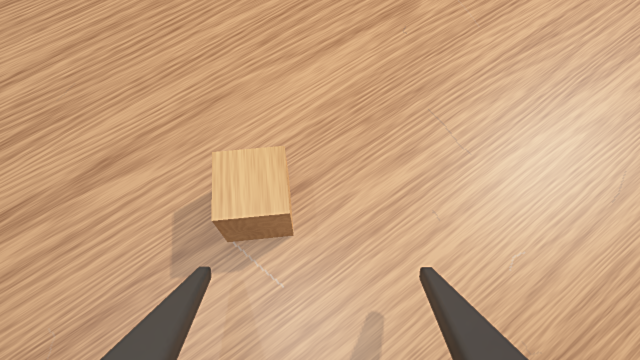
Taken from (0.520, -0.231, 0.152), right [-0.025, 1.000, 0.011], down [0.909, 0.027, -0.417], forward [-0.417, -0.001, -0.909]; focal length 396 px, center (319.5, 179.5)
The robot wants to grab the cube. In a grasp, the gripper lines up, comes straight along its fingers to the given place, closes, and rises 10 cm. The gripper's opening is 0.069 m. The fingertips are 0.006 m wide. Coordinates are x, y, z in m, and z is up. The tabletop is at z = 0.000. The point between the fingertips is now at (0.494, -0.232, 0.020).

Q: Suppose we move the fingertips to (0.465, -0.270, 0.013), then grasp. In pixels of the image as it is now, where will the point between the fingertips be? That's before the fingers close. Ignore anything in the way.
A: (217, 198)

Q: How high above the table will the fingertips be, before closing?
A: 0.013 m

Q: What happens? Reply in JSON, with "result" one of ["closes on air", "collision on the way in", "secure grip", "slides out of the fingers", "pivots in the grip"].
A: {"result": "secure grip"}
